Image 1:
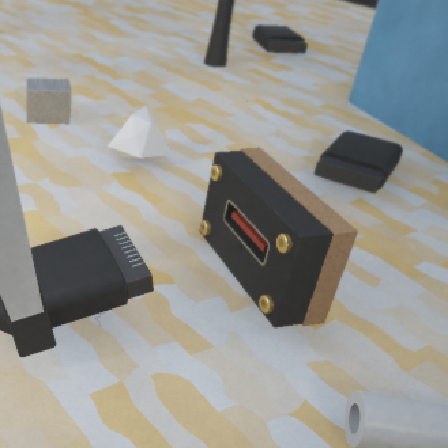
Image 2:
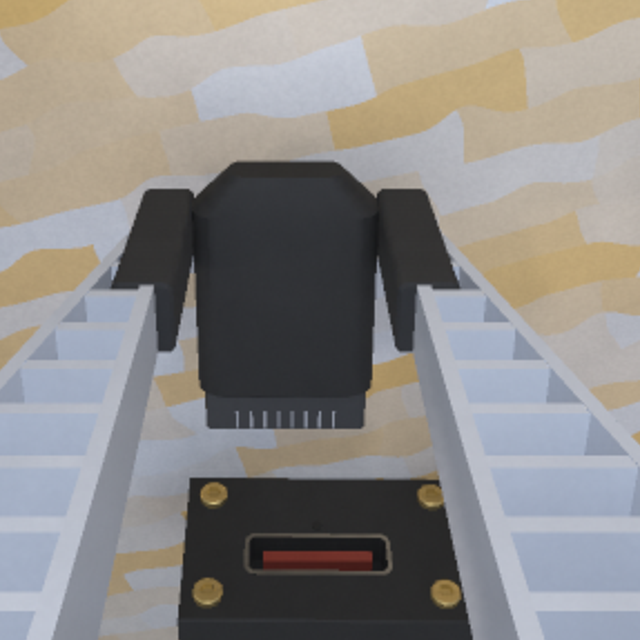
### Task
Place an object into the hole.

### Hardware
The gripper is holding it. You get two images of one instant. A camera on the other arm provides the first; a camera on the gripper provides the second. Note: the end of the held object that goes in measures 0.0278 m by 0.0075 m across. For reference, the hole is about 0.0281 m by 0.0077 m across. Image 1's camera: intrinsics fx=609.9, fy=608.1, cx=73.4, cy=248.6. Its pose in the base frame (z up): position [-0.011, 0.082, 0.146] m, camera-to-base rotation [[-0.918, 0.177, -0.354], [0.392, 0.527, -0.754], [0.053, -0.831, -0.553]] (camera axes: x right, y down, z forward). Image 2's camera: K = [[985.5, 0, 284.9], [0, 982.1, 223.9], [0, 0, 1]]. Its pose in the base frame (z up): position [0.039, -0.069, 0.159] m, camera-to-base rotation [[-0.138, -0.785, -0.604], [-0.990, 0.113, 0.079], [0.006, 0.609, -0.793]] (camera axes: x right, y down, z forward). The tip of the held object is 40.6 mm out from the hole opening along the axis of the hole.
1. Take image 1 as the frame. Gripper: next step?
Swing the object's rear end 12° toward the top of the picture and 7° toward the viewer, pivoting on its tip. Move the object 4.8 mm toward the top of the picture and 5.8 mm away from the viewer. Then push it straight in.
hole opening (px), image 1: (245, 230)
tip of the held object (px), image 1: (136, 256)
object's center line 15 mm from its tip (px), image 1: (90, 270)
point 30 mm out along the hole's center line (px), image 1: (160, 238)
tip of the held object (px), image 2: (285, 417)
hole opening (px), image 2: (317, 553)
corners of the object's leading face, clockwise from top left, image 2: (208, 405), (361, 405), (365, 429), (205, 429)
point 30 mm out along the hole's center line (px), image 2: (324, 458)
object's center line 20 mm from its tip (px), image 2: (285, 319)
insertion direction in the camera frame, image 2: [-0.02, 0.79, 0.61]
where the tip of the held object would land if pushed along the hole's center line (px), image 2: (281, 551)
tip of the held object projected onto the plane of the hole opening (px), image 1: (255, 244)
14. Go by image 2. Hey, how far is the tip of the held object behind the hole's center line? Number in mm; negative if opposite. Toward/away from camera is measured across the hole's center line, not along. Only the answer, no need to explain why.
0.1
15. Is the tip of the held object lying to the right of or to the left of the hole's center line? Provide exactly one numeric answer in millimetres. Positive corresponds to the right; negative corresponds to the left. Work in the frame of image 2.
-7.5
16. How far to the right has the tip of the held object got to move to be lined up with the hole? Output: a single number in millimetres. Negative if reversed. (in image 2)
7.5
